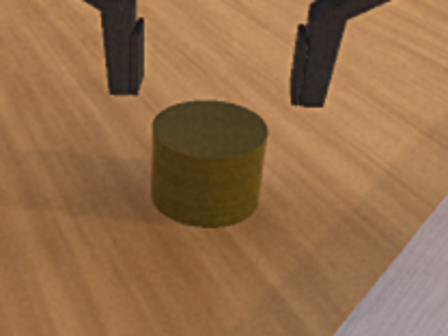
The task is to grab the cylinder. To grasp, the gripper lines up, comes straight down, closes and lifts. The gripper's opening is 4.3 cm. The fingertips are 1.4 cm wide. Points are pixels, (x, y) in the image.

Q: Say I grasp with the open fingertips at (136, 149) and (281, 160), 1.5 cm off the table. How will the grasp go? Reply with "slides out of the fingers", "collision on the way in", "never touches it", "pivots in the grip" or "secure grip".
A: secure grip
